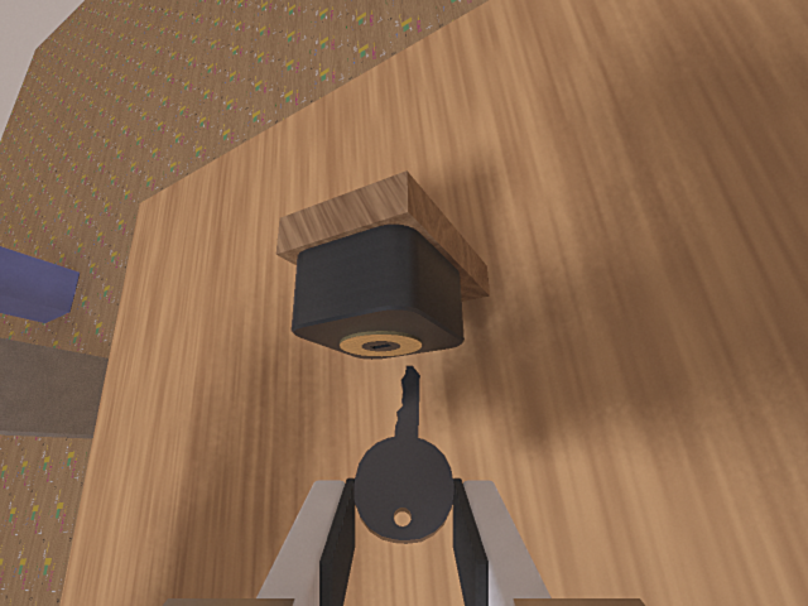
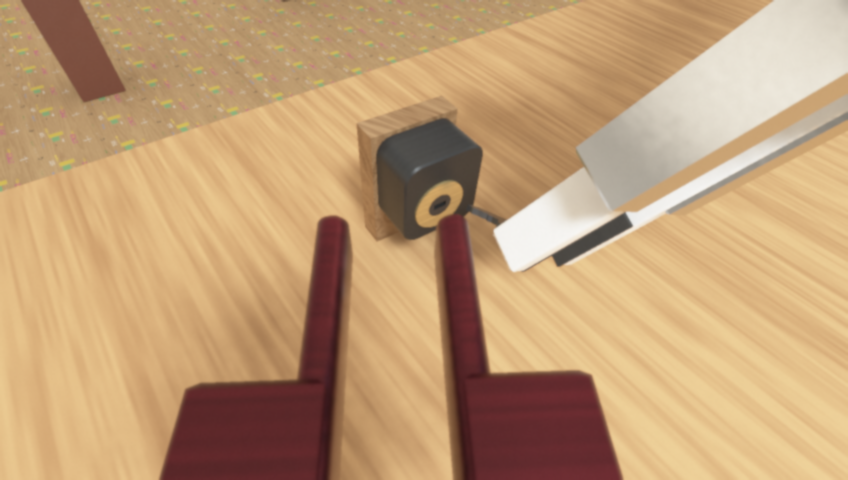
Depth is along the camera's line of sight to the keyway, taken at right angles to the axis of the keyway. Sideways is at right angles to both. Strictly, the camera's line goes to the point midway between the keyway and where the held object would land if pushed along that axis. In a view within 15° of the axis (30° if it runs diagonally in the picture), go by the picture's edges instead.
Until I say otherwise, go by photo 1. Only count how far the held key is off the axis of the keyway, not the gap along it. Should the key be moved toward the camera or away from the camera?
away from the camera

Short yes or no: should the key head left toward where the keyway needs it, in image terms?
Yes

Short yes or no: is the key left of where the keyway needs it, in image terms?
No

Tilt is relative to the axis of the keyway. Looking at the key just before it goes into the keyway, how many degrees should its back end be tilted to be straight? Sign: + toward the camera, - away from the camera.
-19°

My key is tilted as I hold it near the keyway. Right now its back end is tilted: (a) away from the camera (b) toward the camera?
b

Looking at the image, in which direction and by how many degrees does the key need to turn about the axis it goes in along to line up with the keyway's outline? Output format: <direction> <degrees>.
counterclockwise 29

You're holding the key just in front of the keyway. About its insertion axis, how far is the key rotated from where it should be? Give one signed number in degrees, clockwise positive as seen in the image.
+29°

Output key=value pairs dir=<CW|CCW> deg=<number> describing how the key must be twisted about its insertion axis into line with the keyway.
dir=CCW deg=29

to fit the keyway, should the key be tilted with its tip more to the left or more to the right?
left

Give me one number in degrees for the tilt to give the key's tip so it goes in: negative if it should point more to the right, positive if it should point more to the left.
+4°
